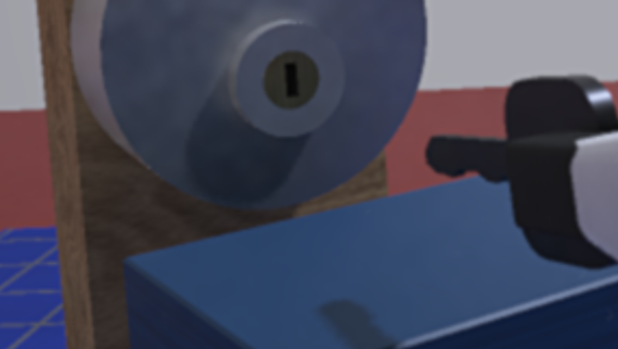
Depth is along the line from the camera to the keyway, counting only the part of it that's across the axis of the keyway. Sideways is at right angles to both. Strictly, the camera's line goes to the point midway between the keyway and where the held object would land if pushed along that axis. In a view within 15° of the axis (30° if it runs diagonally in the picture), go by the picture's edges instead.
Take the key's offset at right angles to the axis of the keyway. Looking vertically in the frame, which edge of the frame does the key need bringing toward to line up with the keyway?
The top edge
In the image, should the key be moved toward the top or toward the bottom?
Top
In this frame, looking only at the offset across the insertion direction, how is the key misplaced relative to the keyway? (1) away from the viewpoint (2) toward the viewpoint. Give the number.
2
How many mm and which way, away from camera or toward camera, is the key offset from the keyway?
7.4 mm toward the camera.
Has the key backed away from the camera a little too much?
No
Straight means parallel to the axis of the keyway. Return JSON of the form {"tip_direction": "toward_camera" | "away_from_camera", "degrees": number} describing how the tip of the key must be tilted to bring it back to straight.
{"tip_direction": "toward_camera", "degrees": 4}
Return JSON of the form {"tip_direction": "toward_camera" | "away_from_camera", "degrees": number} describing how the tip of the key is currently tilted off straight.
{"tip_direction": "away_from_camera", "degrees": 4}
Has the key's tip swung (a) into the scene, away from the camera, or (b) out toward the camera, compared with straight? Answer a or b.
a
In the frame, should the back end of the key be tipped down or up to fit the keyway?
down
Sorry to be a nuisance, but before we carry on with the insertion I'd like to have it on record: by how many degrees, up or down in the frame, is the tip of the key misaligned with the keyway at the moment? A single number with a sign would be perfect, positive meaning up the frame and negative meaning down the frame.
-7°
